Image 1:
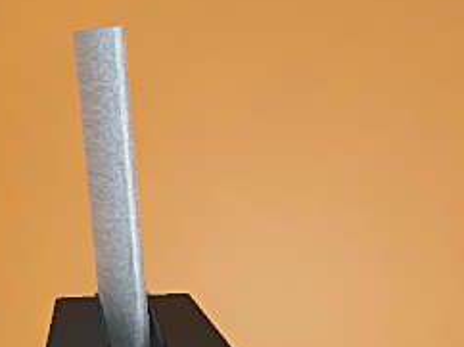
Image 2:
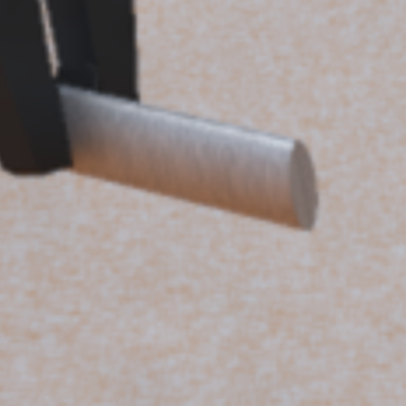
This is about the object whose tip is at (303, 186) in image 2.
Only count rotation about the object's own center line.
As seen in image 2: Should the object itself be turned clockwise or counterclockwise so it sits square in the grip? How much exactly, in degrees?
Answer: Clockwise, 12°
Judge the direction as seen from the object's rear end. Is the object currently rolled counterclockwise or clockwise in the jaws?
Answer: Clockwise
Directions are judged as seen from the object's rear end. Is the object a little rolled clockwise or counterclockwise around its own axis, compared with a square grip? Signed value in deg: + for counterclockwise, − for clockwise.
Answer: -12
